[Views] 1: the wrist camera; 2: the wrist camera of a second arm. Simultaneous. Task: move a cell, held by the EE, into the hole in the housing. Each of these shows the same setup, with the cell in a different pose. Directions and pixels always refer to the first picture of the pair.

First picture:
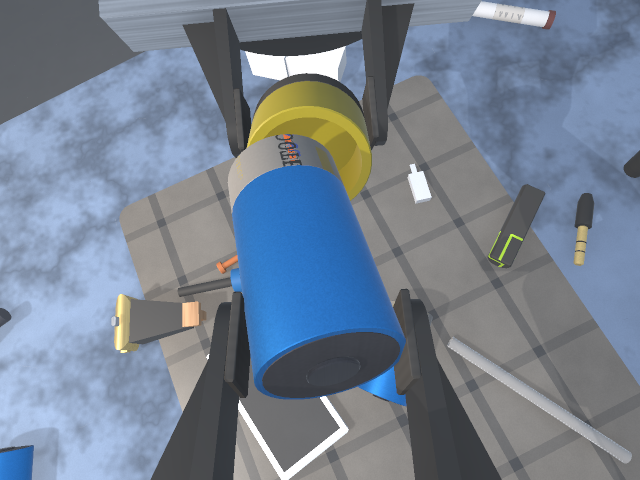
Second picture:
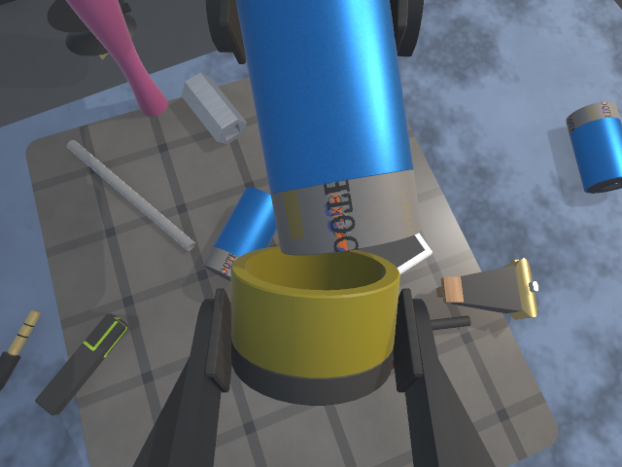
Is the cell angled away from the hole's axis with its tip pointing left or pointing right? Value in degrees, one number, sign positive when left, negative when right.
+12.7
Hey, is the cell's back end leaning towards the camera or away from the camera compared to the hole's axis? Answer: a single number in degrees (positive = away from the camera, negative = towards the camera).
+5.1
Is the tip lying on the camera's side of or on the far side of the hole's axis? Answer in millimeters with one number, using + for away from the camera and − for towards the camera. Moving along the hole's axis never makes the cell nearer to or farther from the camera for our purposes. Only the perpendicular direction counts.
+1
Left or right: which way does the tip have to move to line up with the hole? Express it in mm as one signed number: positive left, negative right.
-8
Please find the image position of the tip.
(282, 179)
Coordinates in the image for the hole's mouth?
(308, 166)
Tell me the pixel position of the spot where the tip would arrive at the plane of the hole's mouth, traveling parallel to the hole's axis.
(283, 167)

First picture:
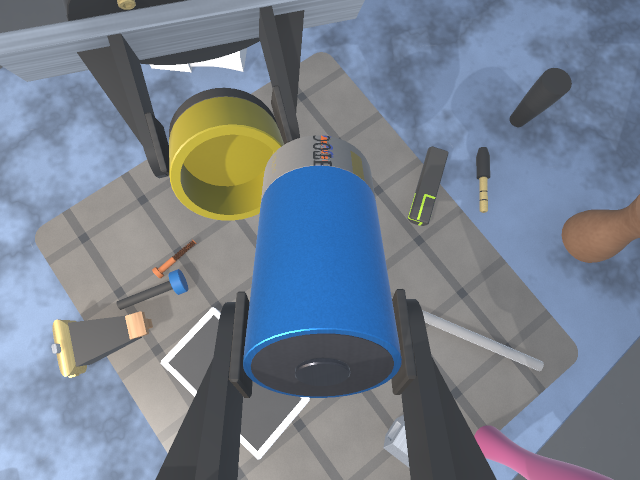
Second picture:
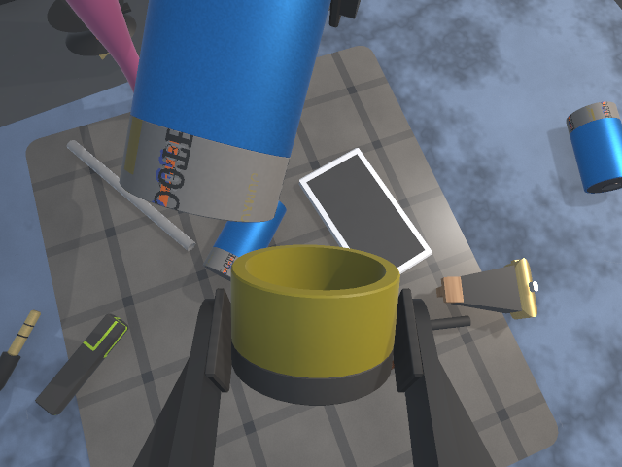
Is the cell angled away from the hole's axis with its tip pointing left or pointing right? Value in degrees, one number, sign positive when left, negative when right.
-13.3
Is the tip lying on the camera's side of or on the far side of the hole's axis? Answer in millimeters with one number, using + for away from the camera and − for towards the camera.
-3
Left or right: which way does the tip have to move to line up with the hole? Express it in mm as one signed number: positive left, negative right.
+26
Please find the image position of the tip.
(317, 180)
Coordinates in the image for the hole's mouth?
(232, 178)
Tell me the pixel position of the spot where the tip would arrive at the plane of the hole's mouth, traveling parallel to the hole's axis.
(306, 151)

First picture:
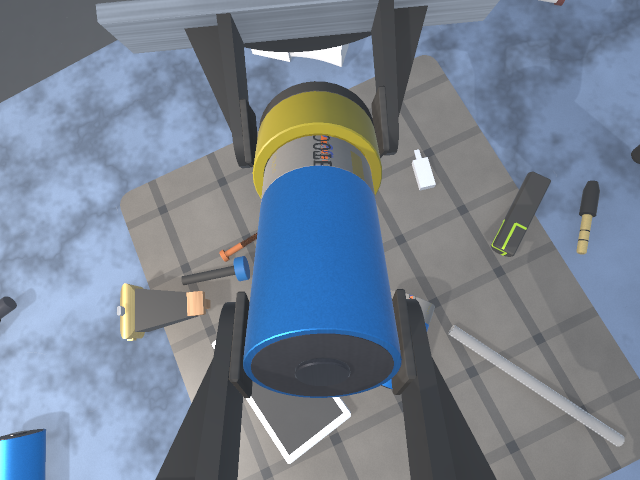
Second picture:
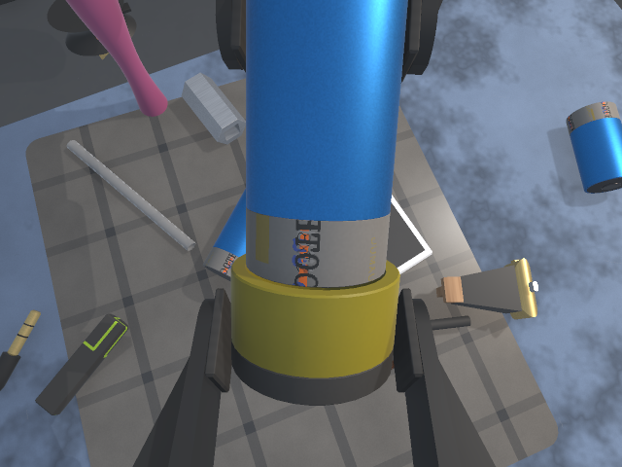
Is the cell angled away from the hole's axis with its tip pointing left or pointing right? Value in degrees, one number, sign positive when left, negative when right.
0.0
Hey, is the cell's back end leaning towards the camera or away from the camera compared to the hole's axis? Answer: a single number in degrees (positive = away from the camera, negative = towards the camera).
0.0
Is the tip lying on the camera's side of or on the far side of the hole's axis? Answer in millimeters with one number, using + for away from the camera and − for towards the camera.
0
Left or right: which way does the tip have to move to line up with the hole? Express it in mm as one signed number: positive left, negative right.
0
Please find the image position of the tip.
(317, 180)
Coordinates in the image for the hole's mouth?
(317, 180)
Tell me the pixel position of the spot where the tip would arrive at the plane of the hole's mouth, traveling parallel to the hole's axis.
(317, 180)

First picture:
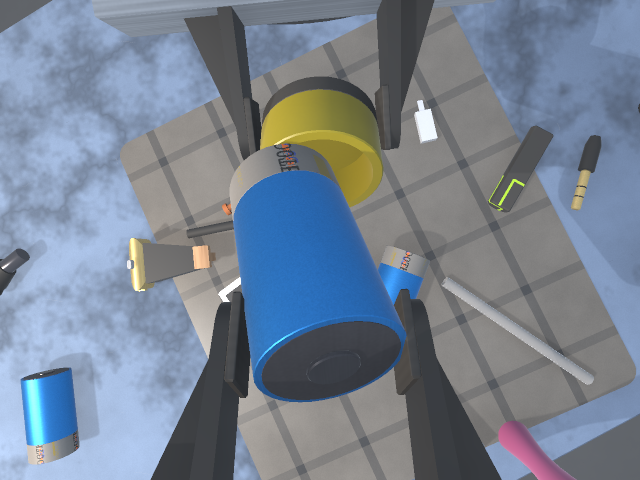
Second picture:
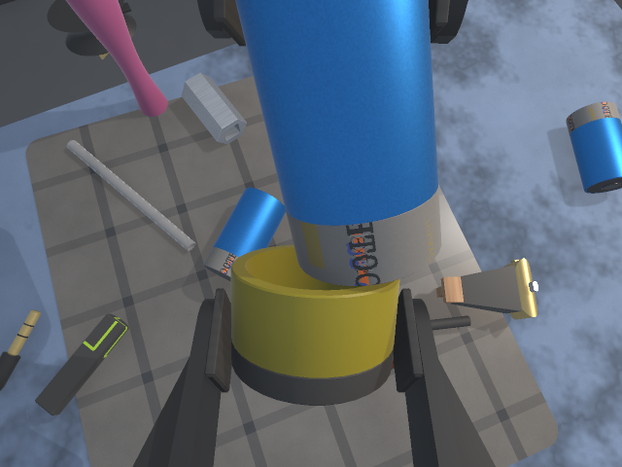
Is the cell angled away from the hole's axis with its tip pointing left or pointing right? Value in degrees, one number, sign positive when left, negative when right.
+11.8
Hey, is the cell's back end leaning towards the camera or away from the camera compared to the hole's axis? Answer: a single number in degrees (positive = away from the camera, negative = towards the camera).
-14.5
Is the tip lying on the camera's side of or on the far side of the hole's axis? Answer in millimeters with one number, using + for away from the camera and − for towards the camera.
0
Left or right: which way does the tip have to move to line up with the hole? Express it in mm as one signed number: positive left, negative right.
-12
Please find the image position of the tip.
(283, 189)
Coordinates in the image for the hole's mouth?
(320, 177)
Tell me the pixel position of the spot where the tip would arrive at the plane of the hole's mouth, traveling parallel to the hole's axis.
(283, 176)

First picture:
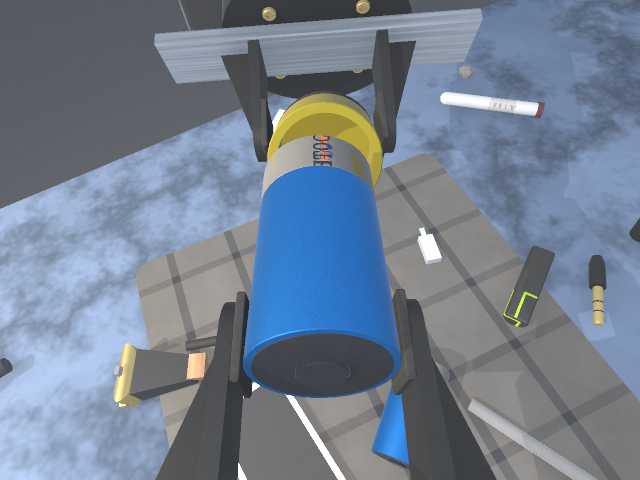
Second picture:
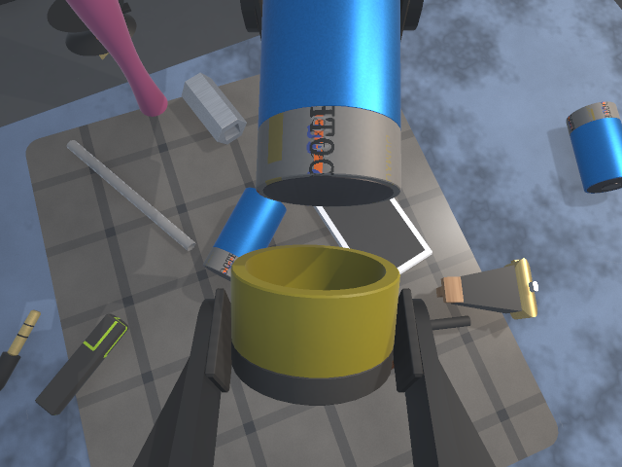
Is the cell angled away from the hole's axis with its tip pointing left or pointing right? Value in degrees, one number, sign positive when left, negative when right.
+2.6
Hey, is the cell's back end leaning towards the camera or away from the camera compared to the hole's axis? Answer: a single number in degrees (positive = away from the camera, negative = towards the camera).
+19.3
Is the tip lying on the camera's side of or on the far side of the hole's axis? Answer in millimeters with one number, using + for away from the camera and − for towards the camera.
0
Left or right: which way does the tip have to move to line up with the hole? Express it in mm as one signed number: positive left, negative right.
-2
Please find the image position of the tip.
(317, 180)
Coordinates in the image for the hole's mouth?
(324, 162)
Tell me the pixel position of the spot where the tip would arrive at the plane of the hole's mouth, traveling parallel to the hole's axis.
(318, 163)

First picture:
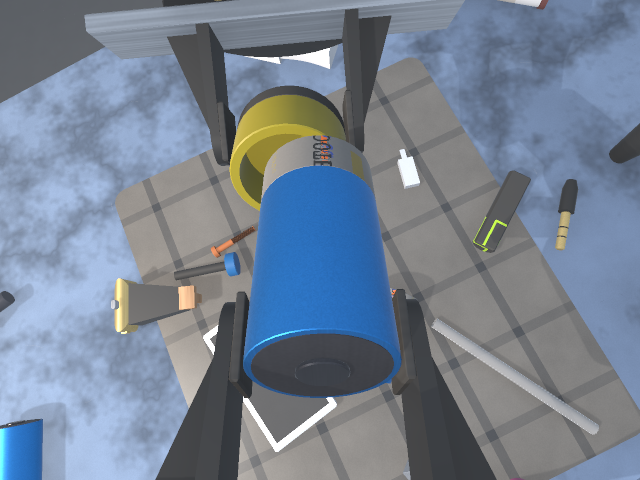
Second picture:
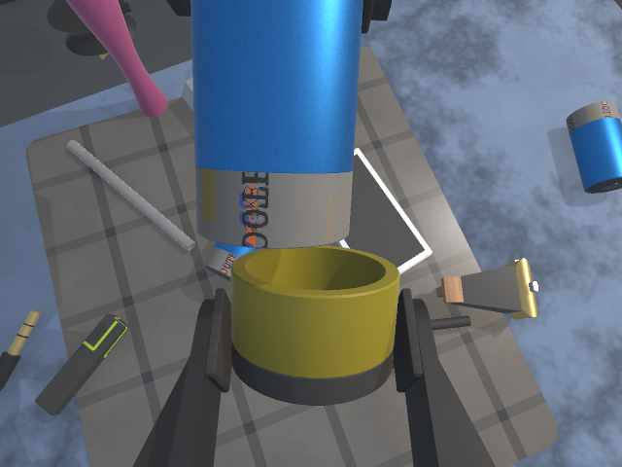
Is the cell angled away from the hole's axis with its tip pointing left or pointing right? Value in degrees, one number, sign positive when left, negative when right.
0.0
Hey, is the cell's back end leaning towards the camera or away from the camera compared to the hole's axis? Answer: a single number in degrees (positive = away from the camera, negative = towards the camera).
0.0
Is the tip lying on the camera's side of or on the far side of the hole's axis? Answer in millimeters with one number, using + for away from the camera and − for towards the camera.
-6
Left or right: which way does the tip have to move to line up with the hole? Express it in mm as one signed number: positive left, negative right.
+9
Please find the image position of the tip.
(317, 180)
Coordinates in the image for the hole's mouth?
(289, 176)
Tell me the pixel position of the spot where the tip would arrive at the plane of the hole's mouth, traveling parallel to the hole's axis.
(317, 161)
